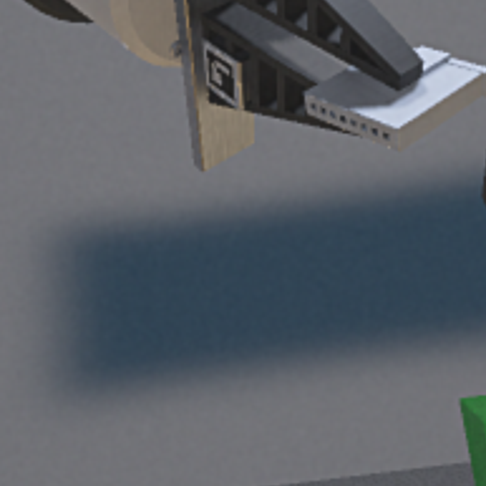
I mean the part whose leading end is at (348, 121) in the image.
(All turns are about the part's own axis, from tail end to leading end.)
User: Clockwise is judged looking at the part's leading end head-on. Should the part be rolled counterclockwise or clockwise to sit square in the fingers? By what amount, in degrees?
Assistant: clockwise, 13 deg
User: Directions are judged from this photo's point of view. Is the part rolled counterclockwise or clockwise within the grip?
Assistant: counterclockwise
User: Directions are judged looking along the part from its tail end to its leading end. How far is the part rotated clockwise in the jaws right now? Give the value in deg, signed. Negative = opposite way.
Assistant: +13
